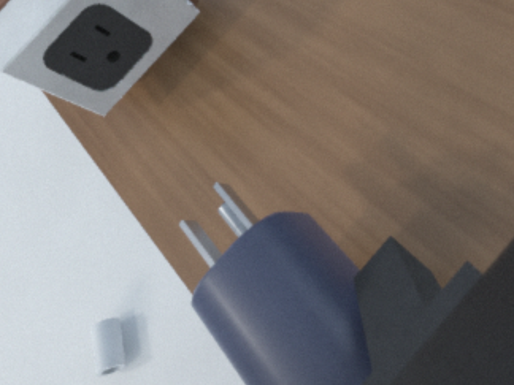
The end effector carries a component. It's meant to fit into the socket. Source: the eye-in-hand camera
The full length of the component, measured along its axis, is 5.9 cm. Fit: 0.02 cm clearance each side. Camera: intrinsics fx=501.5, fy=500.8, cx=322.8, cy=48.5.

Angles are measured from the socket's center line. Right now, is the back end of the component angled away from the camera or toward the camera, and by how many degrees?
Away from the camera, 10 degrees
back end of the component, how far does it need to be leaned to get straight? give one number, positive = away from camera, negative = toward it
-10°
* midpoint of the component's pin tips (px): [213, 204]
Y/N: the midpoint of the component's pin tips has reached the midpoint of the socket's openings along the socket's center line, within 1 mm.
no
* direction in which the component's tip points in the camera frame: [-0.67, -0.59, 0.45]
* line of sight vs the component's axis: 67 degrees
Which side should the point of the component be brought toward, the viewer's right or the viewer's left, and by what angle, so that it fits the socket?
The viewer's right, 3°
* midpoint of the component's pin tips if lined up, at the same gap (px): [211, 210]
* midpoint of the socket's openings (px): [101, 49]
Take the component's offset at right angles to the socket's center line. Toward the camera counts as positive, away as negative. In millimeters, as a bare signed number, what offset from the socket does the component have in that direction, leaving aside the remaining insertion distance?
2
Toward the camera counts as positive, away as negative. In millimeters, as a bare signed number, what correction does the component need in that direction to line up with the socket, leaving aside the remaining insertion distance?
-2
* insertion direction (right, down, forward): [-0.62, -0.51, 0.60]
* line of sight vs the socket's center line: 37 degrees
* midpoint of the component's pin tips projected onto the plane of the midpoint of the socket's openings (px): [102, 44]
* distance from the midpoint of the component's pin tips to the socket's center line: 2 mm
